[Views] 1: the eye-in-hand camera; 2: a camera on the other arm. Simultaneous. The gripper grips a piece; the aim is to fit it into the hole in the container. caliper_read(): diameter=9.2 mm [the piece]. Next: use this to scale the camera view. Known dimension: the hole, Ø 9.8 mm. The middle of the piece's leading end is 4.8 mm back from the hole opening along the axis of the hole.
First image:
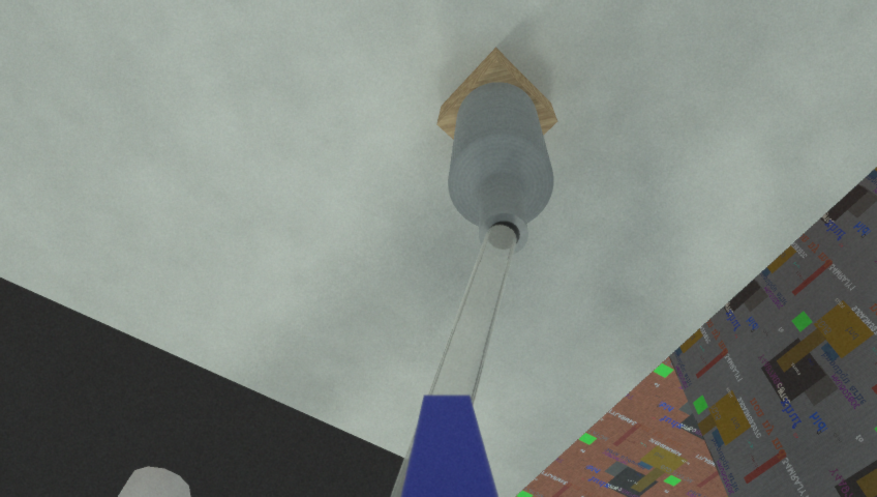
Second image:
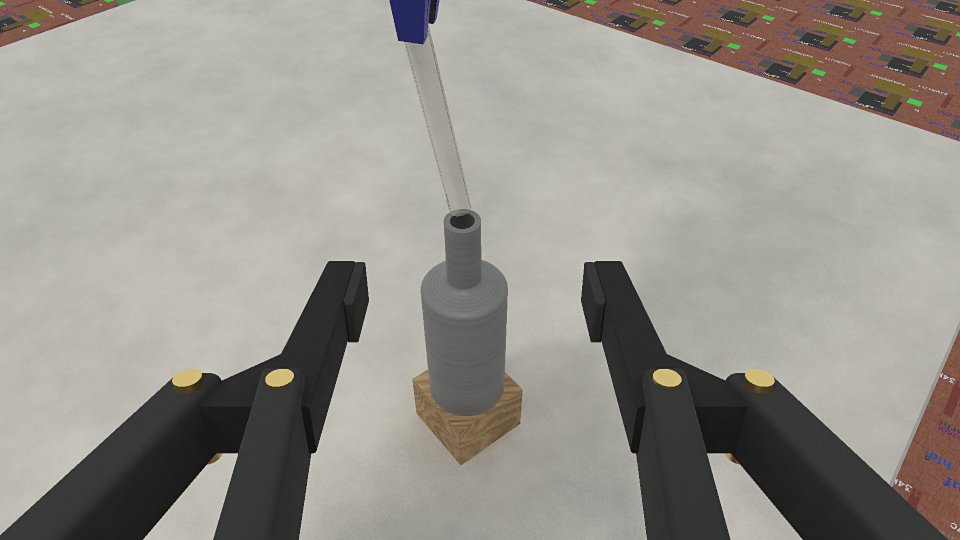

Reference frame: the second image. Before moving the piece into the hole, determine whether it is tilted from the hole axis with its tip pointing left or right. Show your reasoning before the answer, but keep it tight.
Tip at [460, 208]
50 mm back along its center line: [431, 94]
If it were straight, that would be at [456, 94]
The difference has a component of 25.4 px left
At about 2.94 px/mm, that's 25.4 / 2.94 = 8.6 mm
Its tail end leans asin(8.6 / 50) = 10° that way, so its tip points right
=> Right
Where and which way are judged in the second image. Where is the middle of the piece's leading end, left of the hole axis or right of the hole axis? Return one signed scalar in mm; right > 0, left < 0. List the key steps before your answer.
Tip at [460, 208], hole at [462, 220]
Gap along the axis ≈ 4.8 mm
Pushed straight in, it lands at [460, 218]
Its miss has a component of 1.7 px left
Scale that way ≈ 2.53 px/mm
Offset = 1.7 / 2.53 = 0.7 mm
=> -0.7
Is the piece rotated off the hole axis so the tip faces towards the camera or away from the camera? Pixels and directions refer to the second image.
Towards
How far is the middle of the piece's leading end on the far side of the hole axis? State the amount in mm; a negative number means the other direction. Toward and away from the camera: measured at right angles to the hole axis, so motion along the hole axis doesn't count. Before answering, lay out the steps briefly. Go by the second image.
The second image: tip at [460, 208], hole at [462, 220]
The first image: tip at [500, 238], hole at [503, 235]
Let g be the gap along the axis, d the offset away from the second image's camera, and s the offset to the right in the second image
s ≈ -0.7 mm
In the second image it looks 4.7 mm out along the axis: 0.76 g + 0.64 d = 4.7
In the first image it looks 1.0 mm out along the axis: 0.49 g - 0.87 d - 0.08 s = 1.0
Solving: g = 4.8 mm, d = 1.6 mm
=> 1.6
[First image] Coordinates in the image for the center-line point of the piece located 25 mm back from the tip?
[486, 286]
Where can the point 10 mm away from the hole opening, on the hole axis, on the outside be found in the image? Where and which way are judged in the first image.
[504, 252]
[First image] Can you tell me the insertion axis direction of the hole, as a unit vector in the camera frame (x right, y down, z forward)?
[0.07, -0.51, 0.86]
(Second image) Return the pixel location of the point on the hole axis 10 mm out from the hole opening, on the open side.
[461, 200]
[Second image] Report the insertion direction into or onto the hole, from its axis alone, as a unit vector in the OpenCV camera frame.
[0.00, 0.71, 0.70]
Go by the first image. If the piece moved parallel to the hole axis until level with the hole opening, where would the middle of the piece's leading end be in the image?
[500, 230]
